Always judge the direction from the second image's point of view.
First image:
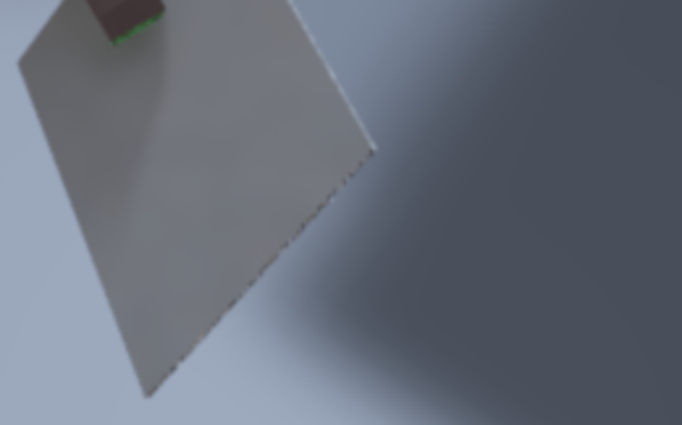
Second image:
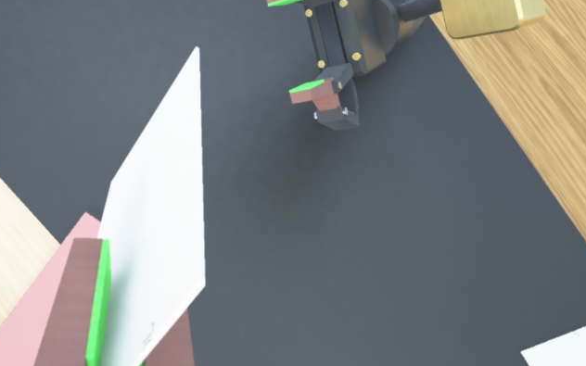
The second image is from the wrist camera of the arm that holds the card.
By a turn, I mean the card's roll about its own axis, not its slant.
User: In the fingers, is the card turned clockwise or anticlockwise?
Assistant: Clockwise
